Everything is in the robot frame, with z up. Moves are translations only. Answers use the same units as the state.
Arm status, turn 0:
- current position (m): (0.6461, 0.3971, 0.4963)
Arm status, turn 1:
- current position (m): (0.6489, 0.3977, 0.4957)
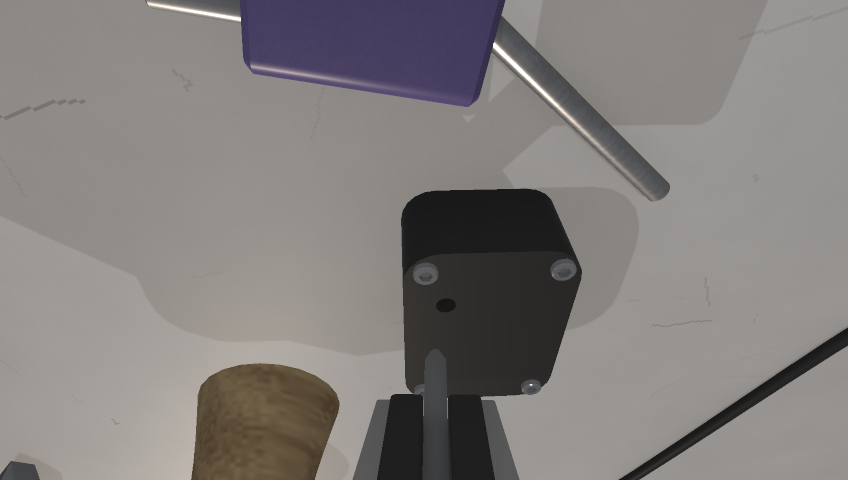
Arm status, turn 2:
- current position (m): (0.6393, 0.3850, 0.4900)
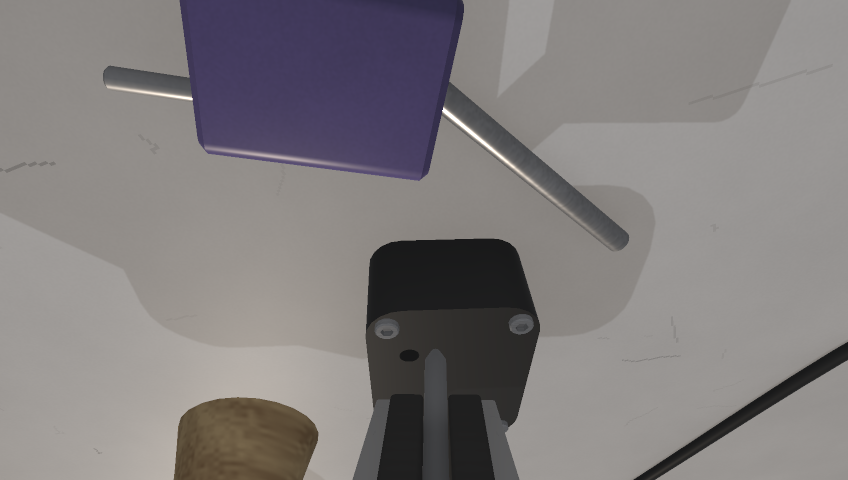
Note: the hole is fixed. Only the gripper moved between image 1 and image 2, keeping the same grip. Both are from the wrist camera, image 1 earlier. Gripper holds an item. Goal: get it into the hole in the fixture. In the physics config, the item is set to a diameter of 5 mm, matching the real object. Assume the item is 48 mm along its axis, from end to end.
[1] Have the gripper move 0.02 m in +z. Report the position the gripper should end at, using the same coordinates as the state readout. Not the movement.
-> (0.6393, 0.3850, 0.5100)
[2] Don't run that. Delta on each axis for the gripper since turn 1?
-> (-0.0096, -0.0127, -0.0057)
